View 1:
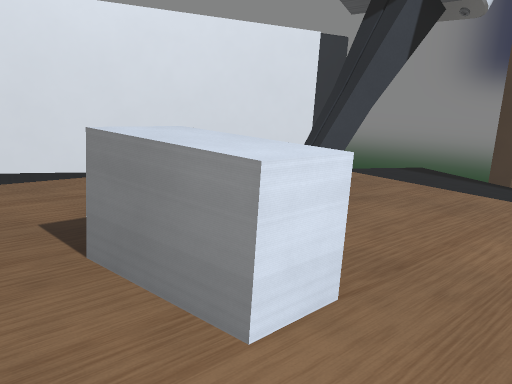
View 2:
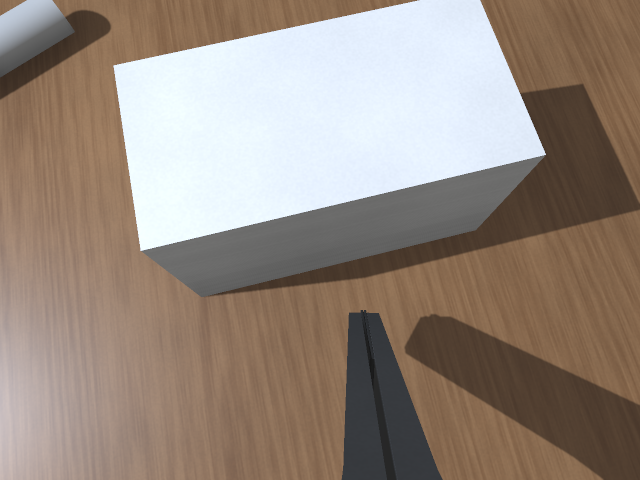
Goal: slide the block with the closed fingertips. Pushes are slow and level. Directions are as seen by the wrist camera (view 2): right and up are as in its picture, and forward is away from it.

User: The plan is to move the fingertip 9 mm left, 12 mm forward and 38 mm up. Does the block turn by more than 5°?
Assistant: No
